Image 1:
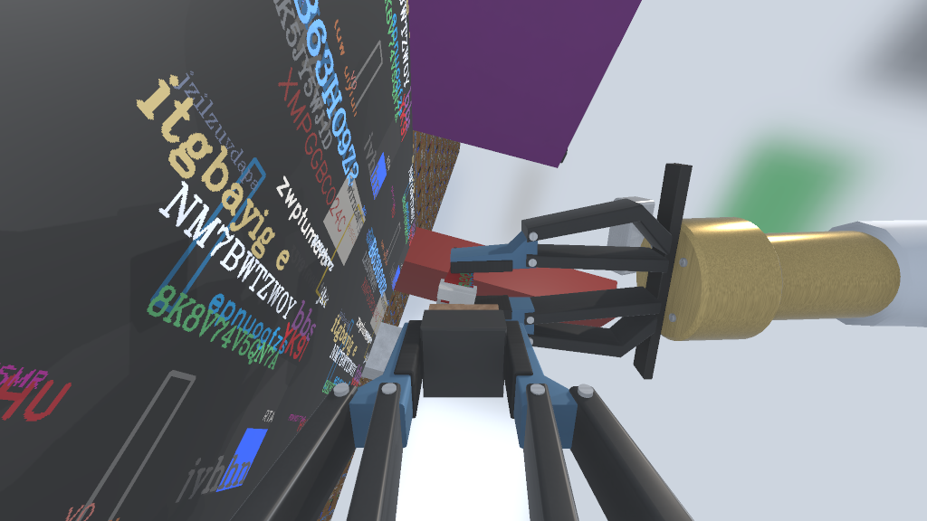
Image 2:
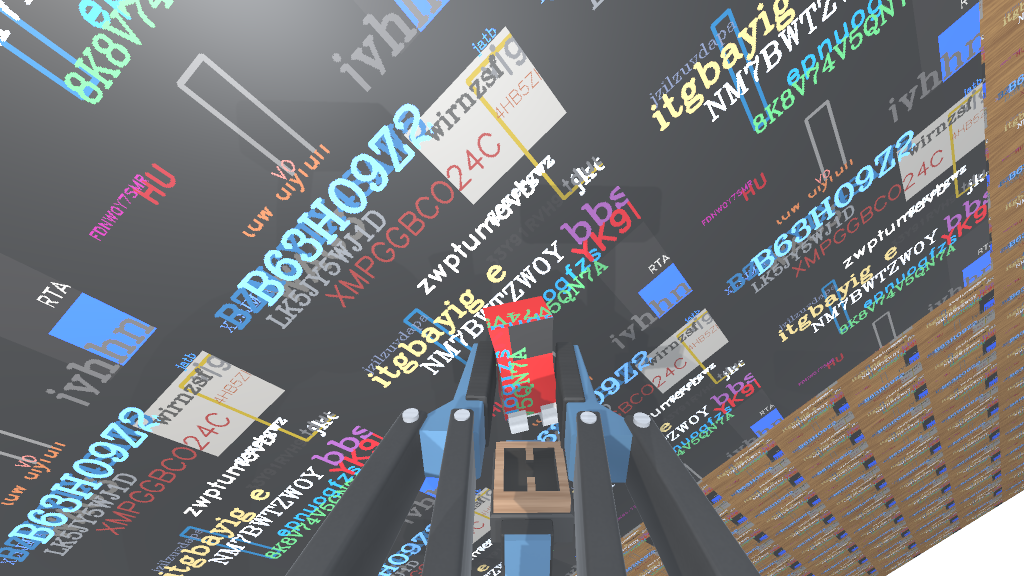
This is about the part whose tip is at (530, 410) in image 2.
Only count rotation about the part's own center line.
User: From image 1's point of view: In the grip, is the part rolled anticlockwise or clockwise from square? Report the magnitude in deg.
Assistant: 13 deg clockwise
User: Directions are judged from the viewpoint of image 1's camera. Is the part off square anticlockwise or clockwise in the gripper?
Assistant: Clockwise
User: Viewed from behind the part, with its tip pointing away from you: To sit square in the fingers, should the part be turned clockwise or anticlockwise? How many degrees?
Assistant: 13 deg clockwise
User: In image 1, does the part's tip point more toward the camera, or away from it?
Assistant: Toward
